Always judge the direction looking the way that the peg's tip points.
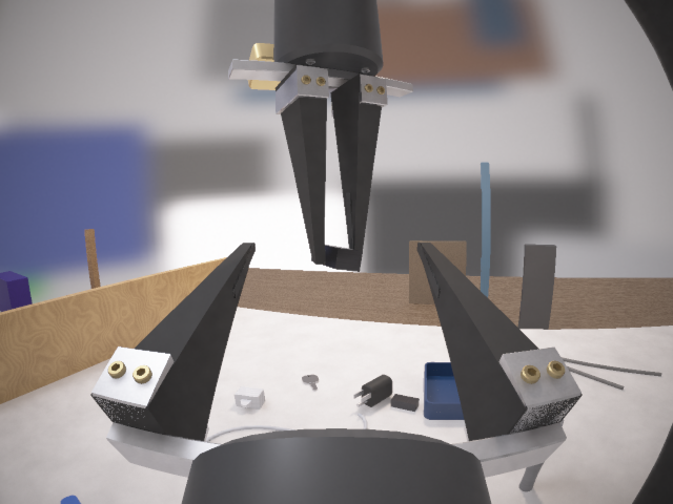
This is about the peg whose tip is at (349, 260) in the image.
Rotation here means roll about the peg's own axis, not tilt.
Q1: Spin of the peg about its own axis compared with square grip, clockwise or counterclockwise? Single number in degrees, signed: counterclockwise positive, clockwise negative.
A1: 13
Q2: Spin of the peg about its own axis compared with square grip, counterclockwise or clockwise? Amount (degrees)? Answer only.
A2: counterclockwise, 13°
